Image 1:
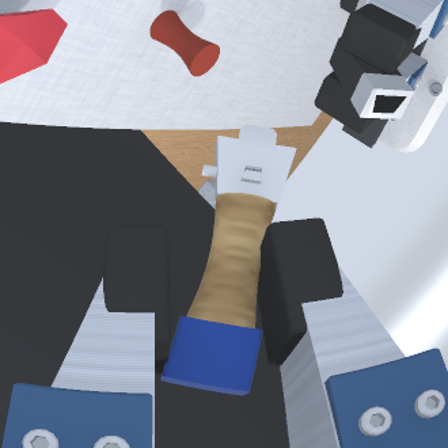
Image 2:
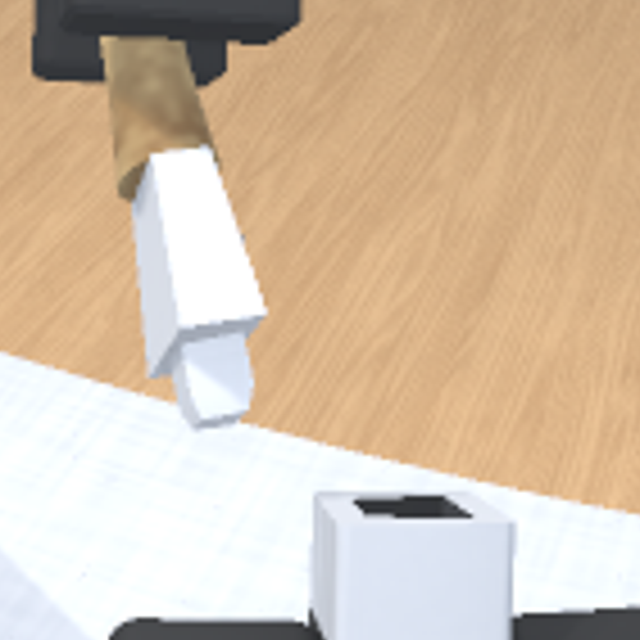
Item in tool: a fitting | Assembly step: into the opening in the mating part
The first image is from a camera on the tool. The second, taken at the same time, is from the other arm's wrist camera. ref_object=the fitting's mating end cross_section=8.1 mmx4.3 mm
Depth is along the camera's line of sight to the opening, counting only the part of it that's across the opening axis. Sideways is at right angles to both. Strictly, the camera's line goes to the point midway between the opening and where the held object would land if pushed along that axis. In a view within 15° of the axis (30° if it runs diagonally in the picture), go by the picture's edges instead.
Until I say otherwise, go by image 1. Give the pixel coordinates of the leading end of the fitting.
(258, 130)
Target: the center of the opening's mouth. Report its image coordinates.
(387, 104)
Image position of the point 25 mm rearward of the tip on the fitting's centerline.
(241, 229)
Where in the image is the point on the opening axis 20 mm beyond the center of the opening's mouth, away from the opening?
(423, 161)
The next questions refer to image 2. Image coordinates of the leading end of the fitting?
(219, 421)
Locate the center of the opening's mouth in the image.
(408, 507)
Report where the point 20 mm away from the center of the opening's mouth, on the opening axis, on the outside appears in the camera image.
(415, 130)
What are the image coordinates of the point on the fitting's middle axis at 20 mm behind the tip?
(166, 166)
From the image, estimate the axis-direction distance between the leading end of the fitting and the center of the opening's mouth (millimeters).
1.8
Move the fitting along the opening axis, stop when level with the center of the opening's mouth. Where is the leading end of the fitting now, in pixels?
(218, 445)
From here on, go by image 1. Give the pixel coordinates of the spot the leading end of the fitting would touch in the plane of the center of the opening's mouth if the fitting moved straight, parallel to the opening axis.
(256, 125)
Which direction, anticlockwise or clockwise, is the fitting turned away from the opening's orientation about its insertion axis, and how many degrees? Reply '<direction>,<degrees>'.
anticlockwise,8.9
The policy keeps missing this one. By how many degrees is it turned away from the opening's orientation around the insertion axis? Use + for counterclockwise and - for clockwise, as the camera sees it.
8.9°
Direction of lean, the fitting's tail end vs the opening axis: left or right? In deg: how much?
18.8° left
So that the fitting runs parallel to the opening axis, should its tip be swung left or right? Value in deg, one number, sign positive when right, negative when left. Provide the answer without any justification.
-18.8
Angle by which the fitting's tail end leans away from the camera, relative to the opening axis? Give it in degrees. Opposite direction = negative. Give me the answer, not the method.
+0.7
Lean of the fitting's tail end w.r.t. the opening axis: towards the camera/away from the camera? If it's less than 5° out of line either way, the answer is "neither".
neither
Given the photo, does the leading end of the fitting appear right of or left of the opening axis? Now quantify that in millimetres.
29.6 mm left
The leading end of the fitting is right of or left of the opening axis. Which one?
left
